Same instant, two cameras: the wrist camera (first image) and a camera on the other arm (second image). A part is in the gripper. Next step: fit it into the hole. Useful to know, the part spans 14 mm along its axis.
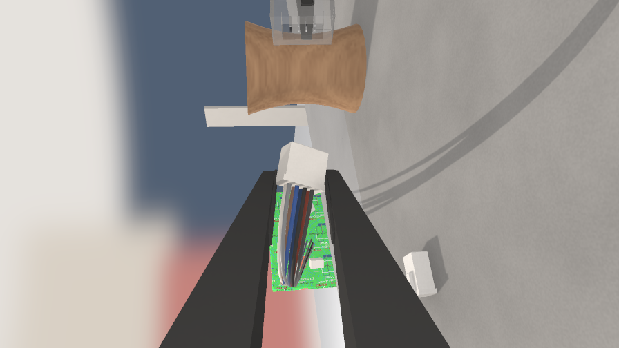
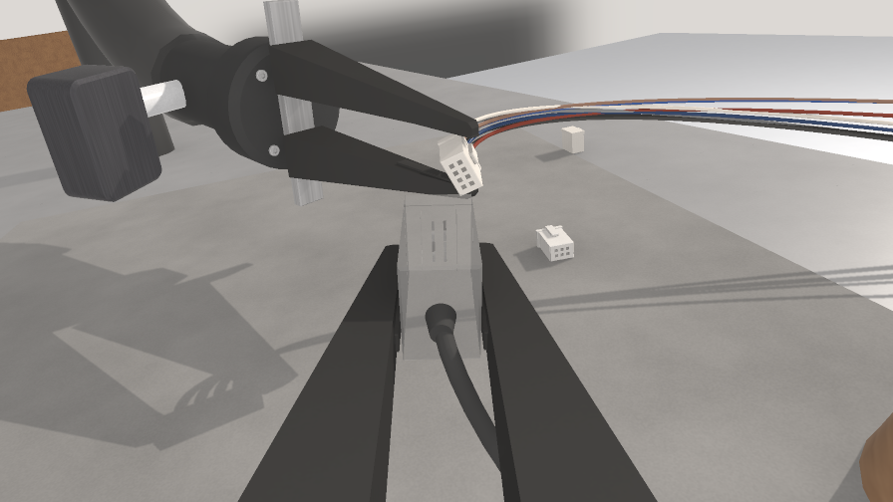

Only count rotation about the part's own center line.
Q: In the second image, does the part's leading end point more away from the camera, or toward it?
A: Toward
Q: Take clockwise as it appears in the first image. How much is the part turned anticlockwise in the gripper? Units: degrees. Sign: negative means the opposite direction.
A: -27
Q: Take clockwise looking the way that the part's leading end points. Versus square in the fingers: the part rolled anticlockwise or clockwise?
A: Clockwise
